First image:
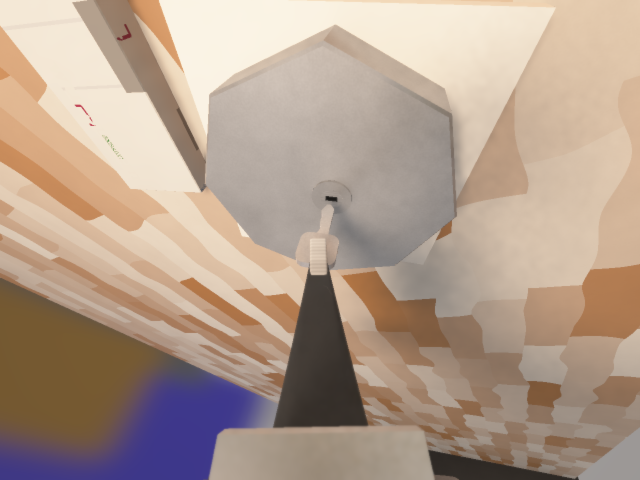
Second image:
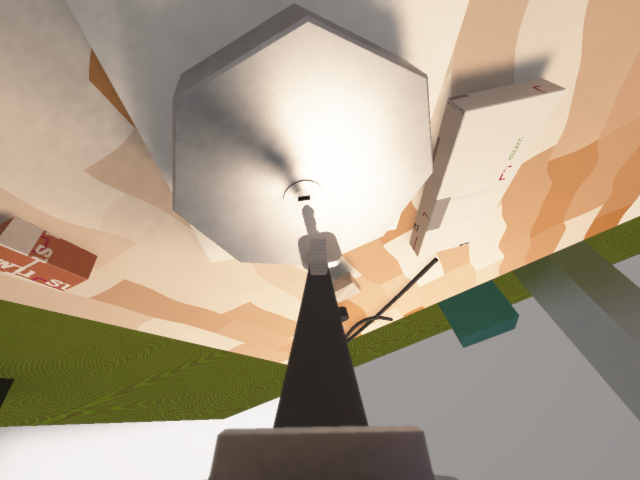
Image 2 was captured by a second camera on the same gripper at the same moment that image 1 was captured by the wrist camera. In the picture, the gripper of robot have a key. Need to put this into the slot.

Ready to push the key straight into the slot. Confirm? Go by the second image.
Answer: Yes. It's lined up and straight, so push it straight in.
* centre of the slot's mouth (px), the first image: (331,198)
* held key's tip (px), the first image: (329,206)
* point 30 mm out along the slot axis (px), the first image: (320,239)
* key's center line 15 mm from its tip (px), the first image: (323,226)
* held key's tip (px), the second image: (306,206)
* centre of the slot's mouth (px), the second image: (304,198)
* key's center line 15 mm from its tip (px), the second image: (312,226)
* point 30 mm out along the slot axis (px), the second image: (316,238)
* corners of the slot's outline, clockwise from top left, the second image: (297,196), (310,195), (310,199), (298,201)
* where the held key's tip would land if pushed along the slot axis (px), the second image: (304,198)
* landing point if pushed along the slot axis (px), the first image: (331,198)
